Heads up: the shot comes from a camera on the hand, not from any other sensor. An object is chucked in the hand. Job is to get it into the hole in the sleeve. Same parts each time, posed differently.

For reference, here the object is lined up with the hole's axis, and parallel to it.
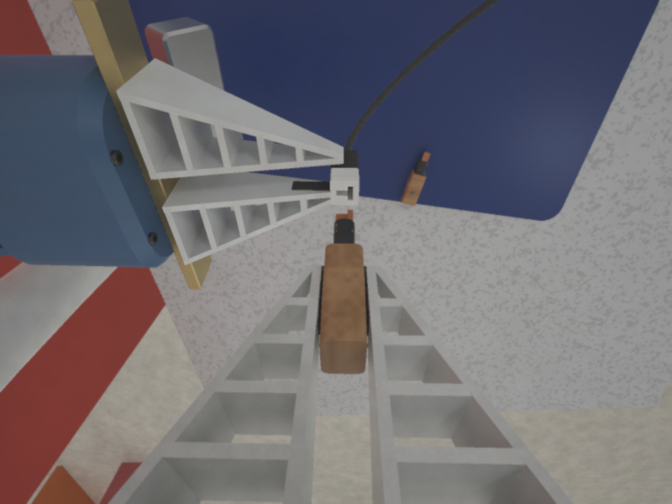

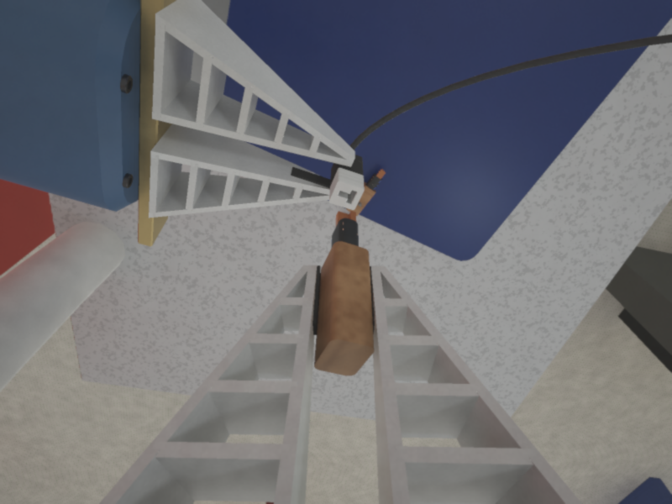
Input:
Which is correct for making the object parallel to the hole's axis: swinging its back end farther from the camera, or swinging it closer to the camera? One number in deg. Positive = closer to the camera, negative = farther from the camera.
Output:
0
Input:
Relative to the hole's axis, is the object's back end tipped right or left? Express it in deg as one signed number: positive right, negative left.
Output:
0
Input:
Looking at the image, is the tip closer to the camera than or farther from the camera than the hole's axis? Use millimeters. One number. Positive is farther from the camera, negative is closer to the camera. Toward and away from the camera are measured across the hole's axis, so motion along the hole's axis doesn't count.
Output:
-2.3
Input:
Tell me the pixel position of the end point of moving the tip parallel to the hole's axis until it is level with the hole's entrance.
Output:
(345, 190)
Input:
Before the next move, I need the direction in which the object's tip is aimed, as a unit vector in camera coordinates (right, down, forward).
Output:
[0.02, -0.69, 0.72]
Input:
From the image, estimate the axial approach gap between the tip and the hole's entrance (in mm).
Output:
14.1 mm

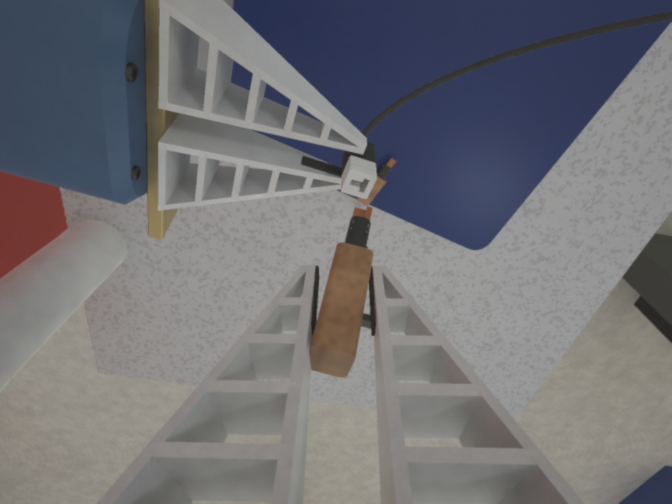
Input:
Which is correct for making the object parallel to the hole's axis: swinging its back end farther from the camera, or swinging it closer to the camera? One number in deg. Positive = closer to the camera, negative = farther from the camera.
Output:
3
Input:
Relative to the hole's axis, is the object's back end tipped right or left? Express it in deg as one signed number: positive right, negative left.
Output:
-9
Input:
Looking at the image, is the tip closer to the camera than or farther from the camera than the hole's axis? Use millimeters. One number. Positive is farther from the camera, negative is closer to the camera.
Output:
0.5
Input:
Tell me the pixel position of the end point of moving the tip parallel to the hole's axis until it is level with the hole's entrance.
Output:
(361, 185)
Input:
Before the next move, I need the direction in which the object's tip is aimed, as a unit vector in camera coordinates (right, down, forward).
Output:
[0.19, -0.74, 0.64]
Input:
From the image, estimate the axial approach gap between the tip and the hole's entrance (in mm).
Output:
14.1 mm

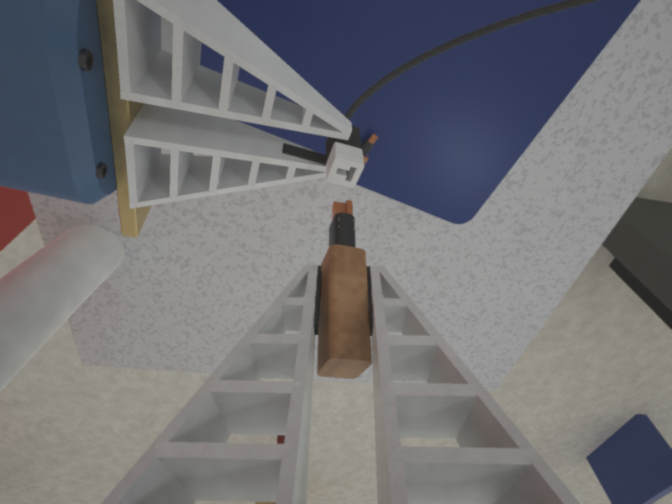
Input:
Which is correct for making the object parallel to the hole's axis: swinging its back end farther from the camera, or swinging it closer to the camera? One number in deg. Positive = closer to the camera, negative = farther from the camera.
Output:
6
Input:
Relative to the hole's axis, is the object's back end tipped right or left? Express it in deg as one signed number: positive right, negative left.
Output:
-2
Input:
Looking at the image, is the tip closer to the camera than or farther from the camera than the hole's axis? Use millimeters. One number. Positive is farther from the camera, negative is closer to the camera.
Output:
4.1
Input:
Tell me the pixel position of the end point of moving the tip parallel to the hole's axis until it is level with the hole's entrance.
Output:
(340, 183)
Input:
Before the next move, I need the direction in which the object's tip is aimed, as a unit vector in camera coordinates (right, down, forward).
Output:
[0.00, -0.82, 0.57]
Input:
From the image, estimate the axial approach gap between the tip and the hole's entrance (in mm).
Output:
10.4 mm

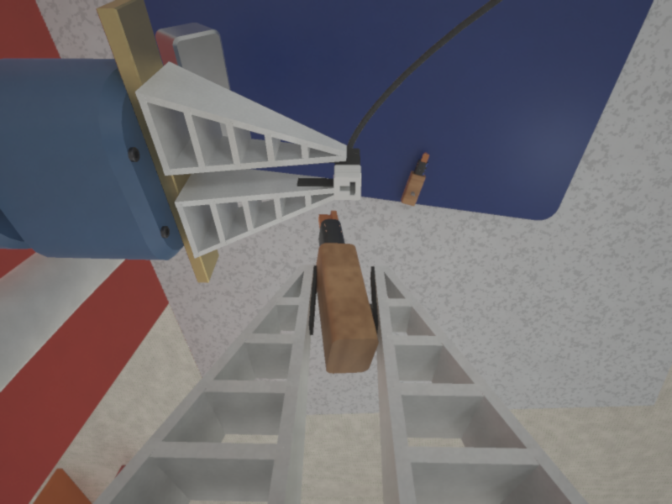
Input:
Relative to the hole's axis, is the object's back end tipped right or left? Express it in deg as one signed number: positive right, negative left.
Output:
8
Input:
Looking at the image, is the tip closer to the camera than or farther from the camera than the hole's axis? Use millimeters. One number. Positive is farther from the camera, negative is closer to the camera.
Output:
-2.8
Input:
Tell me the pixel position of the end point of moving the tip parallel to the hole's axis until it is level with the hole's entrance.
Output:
(329, 182)
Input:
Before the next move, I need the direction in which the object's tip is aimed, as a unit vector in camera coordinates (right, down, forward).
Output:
[-0.12, -0.68, 0.73]
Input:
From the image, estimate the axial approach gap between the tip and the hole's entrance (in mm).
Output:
20.9 mm

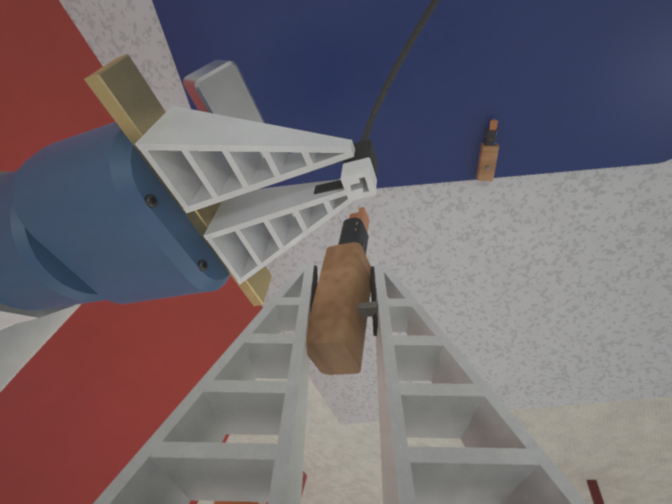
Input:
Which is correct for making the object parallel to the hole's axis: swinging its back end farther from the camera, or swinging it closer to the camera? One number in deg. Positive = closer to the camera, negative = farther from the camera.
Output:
2
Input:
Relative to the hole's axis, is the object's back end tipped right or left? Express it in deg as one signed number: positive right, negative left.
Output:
-3
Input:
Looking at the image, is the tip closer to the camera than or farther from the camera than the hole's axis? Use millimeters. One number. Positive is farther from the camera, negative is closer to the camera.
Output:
3.2
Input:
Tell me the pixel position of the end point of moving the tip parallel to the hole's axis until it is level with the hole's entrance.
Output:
(360, 194)
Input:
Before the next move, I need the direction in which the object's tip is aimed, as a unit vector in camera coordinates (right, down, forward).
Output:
[0.16, -0.70, 0.69]
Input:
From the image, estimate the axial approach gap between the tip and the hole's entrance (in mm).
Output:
11.3 mm

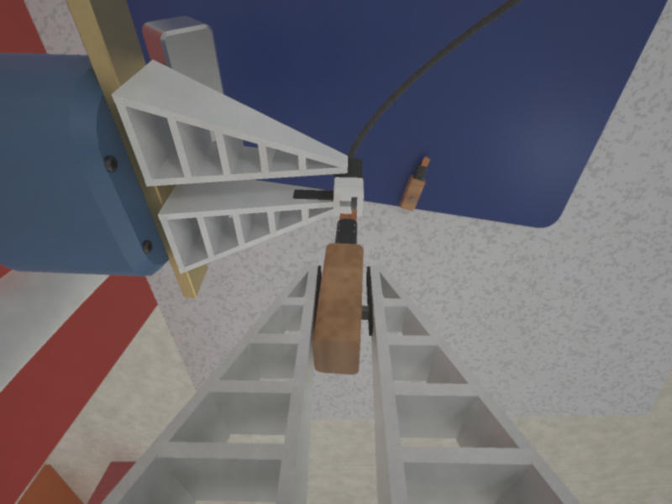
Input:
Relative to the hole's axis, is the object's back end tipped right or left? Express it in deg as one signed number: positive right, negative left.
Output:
-3
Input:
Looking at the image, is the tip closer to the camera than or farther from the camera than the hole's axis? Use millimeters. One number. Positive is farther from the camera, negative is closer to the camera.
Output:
0.0
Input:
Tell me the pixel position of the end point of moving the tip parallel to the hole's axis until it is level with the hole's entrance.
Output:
(348, 204)
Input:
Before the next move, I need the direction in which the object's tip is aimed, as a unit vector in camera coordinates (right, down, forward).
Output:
[0.08, -0.68, 0.72]
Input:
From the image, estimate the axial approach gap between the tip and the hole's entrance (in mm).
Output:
6.4 mm

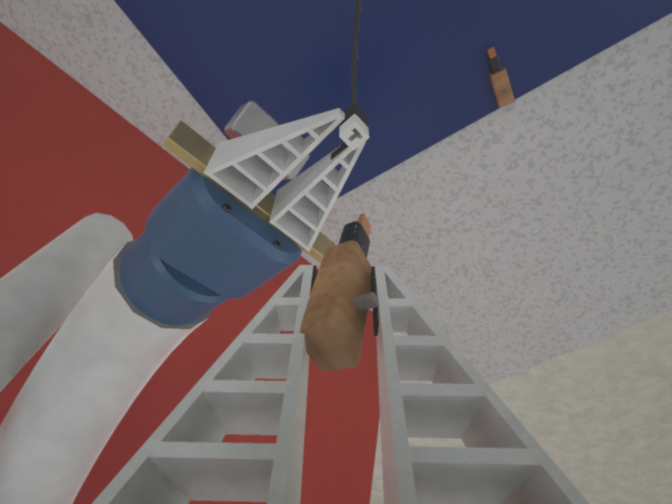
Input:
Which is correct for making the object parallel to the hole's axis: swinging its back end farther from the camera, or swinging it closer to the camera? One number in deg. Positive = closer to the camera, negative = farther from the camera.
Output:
-5
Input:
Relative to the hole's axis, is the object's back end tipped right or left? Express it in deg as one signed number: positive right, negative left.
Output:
-9
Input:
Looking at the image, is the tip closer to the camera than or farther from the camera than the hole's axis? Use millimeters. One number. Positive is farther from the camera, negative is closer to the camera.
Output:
-1.7
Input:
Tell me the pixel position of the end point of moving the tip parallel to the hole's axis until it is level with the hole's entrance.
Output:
(356, 133)
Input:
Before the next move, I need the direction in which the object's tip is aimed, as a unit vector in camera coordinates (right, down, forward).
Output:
[0.19, -0.61, 0.77]
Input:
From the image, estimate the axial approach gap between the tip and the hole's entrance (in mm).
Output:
63.8 mm
